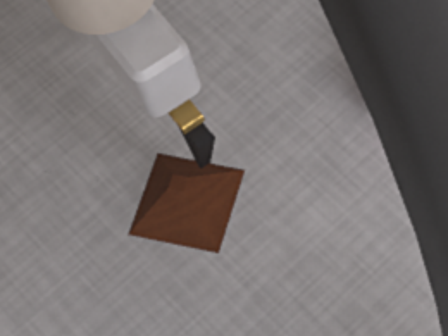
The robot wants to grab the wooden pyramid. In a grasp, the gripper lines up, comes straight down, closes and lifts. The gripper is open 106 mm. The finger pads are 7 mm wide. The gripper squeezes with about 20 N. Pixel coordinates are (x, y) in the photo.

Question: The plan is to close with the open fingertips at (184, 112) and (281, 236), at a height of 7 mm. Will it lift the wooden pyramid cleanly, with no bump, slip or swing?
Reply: No.
